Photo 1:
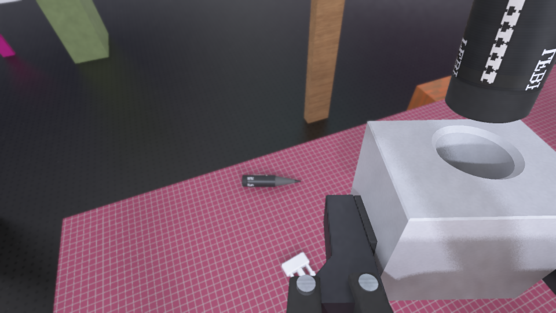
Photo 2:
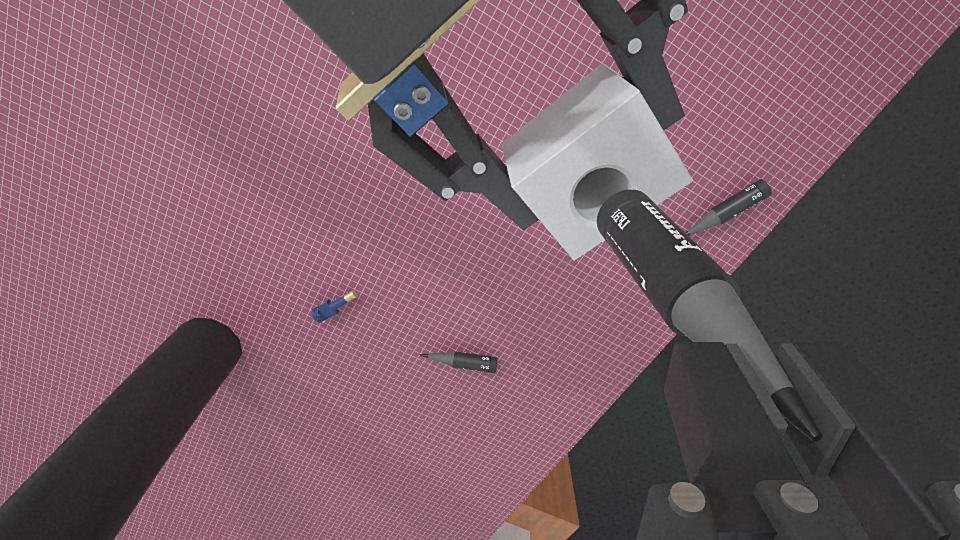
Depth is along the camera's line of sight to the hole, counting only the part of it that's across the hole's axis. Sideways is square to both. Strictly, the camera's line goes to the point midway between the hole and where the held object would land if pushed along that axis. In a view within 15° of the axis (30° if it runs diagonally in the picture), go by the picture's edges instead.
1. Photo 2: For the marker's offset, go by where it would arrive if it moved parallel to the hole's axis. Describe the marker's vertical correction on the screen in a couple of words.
Move it up
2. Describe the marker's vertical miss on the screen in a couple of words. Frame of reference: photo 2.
Too far down
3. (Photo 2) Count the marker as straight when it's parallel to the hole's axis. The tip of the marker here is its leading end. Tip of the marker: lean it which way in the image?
Right
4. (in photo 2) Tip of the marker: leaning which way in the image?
Left
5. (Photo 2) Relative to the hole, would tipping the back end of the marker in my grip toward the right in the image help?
No
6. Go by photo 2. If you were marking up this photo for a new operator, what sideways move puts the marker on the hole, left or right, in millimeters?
Left, 3.4 mm
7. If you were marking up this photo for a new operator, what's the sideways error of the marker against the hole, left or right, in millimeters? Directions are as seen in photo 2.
Right, 3.4 mm
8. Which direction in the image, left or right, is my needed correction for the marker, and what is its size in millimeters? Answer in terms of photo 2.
Left, 3.4 mm
